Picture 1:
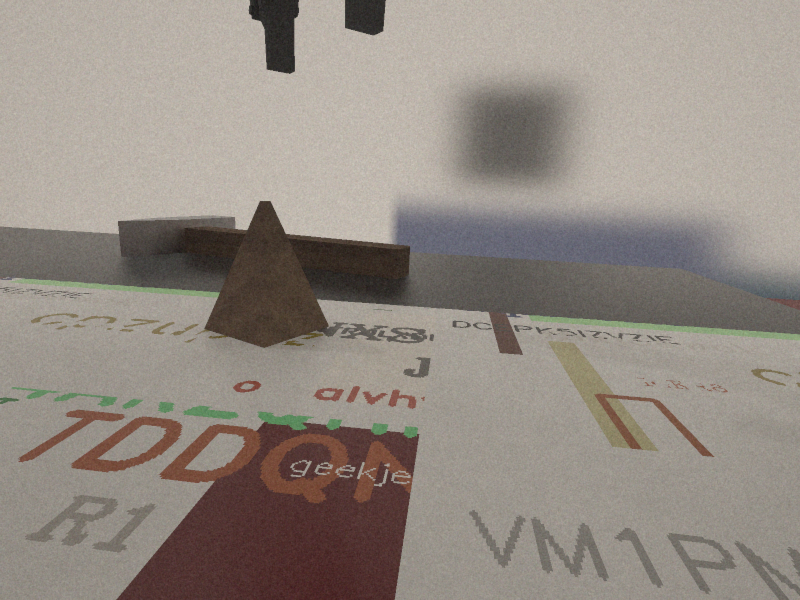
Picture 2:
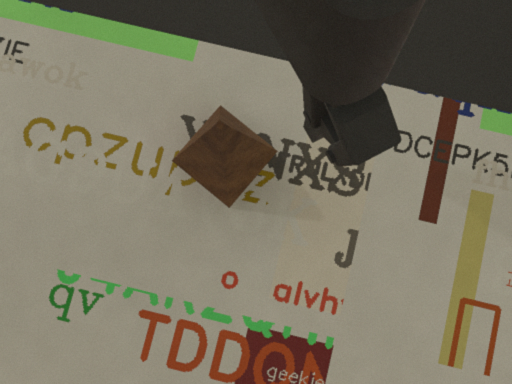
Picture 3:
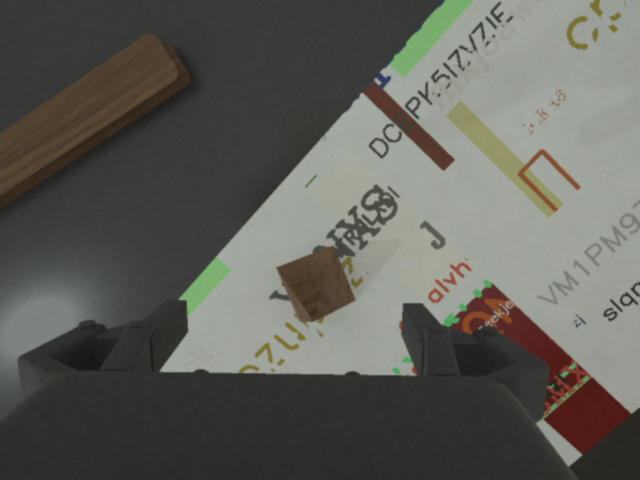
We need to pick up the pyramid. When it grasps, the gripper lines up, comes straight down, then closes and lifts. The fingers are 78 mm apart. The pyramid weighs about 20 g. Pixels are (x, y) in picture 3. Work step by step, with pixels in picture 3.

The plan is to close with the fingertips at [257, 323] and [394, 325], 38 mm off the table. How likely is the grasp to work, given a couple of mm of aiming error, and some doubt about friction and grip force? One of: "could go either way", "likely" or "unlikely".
Way in: clear.
The fingers overlap it by 10 mm from their tips.
They meet a corner or a slope.
That's too steep for friction to hold.
Answer: unlikely
